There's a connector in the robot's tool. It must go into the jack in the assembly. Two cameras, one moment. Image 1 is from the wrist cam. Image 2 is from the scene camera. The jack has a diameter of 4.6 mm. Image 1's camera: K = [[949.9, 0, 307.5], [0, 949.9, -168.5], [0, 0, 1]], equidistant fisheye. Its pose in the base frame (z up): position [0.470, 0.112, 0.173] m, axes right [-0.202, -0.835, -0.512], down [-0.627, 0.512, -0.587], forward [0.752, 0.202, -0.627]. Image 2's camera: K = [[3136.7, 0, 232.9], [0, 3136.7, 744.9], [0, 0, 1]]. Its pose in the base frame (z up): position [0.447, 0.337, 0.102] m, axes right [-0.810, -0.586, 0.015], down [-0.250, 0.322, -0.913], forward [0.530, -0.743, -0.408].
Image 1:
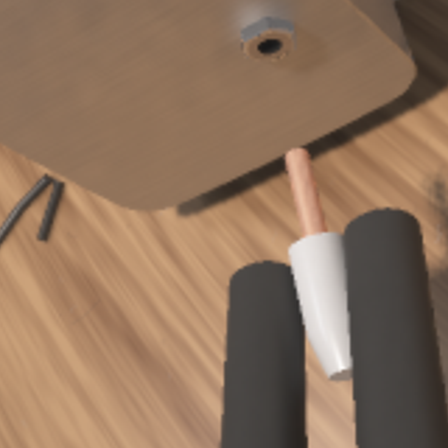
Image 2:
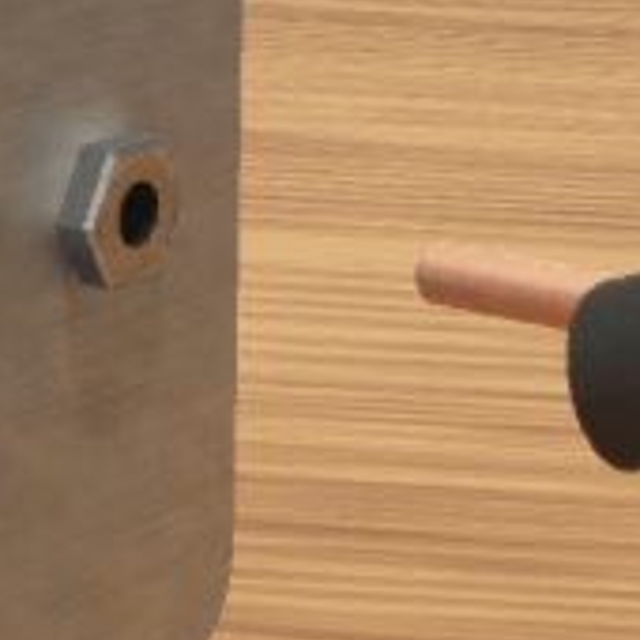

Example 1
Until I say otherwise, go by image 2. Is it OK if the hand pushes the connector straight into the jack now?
Yes. It's lined up and straight, so slide it straight in.
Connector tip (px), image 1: [296, 152]
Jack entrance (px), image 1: [269, 46]
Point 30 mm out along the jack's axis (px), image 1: [302, 188]
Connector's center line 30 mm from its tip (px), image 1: [334, 315]
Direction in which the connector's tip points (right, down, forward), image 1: [-0.20, -0.62, 0.76]
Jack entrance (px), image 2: [138, 214]
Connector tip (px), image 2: [427, 271]
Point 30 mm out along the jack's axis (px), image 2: [519, 291]
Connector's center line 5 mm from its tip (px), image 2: [494, 284]
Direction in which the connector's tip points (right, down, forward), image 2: [-0.81, -0.24, 0.53]
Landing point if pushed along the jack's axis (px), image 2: [141, 213]
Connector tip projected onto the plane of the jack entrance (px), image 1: [271, 45]
